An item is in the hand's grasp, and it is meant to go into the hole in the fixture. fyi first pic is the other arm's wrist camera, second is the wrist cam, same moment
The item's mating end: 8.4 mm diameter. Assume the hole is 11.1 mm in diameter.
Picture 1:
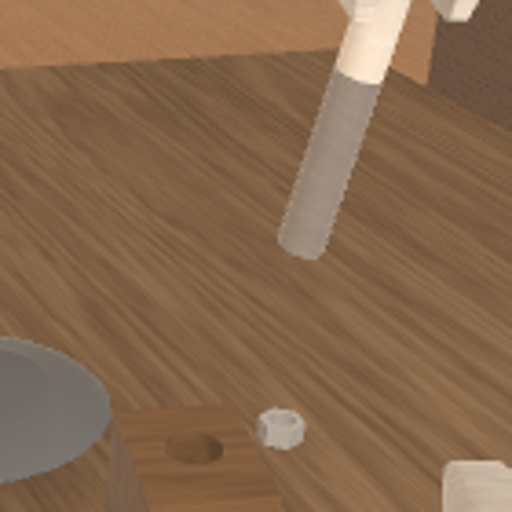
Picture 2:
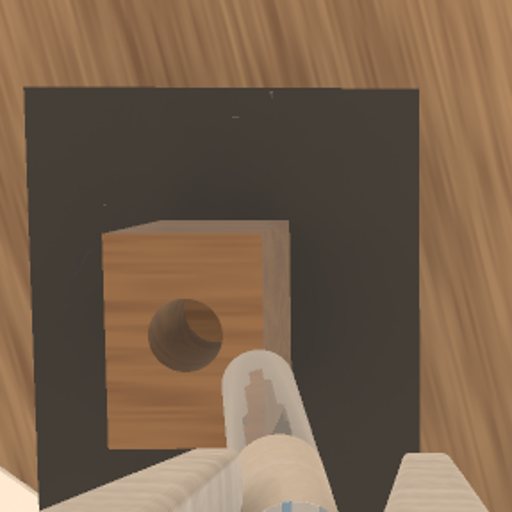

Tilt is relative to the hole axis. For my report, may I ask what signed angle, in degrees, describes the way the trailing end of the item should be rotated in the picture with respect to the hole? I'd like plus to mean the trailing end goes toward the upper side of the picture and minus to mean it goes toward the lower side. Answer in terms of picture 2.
+5°

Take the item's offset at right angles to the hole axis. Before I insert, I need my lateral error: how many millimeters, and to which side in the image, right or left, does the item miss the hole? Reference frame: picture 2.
15.5 mm, right

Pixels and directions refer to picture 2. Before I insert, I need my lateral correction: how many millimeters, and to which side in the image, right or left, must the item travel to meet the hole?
15.5 mm, left

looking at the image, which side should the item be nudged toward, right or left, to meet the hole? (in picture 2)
left

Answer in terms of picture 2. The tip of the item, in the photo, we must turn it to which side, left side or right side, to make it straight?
right

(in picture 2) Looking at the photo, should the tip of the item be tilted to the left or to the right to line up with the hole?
To the right.

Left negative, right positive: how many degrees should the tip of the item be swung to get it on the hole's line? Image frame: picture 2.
10°
